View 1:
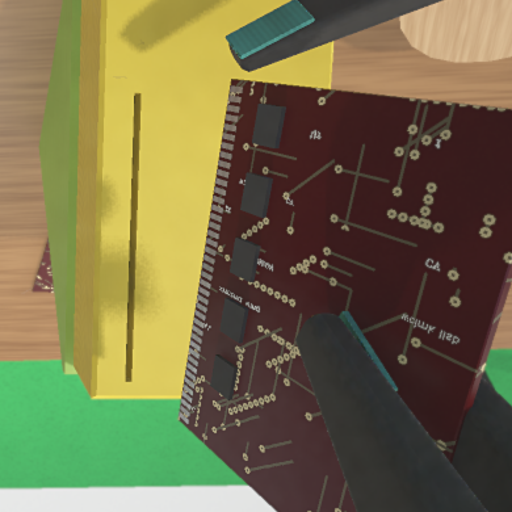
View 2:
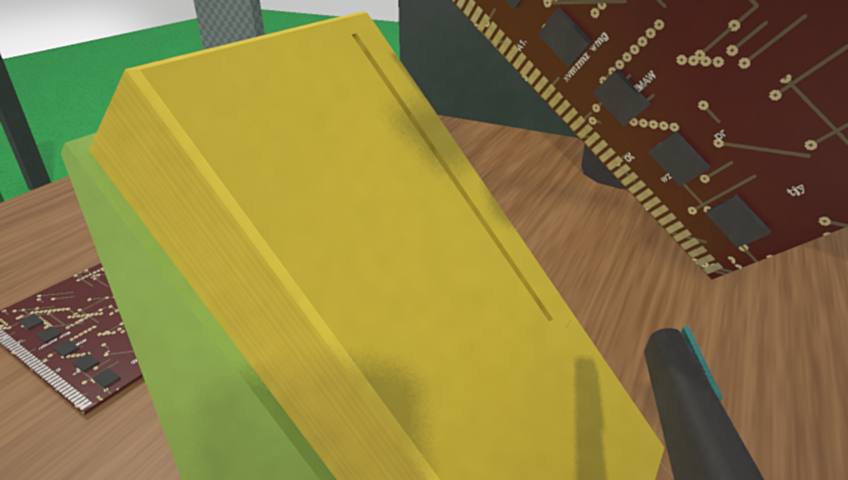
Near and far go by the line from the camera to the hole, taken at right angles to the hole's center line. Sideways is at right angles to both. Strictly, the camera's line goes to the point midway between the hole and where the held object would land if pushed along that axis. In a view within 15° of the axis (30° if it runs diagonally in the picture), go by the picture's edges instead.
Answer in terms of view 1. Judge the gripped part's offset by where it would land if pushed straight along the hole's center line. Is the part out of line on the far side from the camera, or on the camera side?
On the far side from the camera, 6 mm.
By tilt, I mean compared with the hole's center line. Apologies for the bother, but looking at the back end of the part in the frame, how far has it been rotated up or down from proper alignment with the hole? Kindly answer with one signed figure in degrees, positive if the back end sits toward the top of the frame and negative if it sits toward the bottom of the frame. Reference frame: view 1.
-3°
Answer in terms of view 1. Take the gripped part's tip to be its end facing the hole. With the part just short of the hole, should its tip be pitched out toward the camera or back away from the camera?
Back away from the camera
